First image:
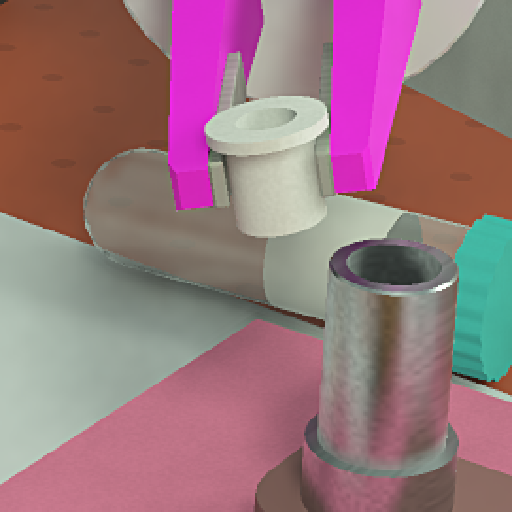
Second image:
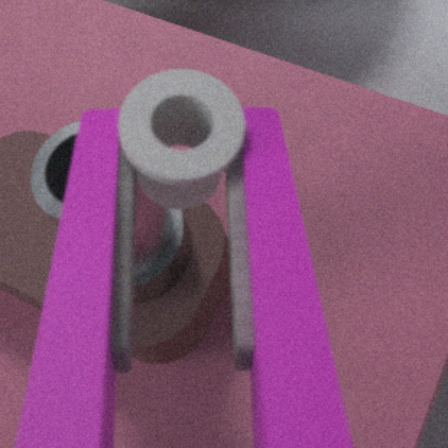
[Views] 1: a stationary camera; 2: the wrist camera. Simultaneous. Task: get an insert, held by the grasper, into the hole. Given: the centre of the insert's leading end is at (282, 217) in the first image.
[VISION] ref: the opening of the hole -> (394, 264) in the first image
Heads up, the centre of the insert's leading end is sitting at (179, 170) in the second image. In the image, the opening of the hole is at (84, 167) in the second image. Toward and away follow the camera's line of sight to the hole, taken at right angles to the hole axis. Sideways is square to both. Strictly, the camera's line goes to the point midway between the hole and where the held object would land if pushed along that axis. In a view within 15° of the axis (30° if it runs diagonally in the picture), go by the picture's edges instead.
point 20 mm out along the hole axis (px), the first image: (403, 139)
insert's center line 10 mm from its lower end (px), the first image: (272, 156)
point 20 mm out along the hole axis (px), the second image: (47, 110)
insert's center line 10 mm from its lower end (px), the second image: (180, 141)
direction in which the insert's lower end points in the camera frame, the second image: [-0.04, 0.55, 0.83]
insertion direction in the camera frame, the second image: [0.17, 0.54, 0.82]
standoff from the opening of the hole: 0.0043 m
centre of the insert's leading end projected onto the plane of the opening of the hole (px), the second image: (184, 181)
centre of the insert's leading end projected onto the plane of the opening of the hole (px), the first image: (280, 244)
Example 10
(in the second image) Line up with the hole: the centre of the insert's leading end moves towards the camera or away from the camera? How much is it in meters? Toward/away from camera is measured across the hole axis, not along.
0.0118 m away
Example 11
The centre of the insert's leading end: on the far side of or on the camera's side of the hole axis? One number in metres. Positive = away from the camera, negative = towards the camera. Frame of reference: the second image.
-0.0118
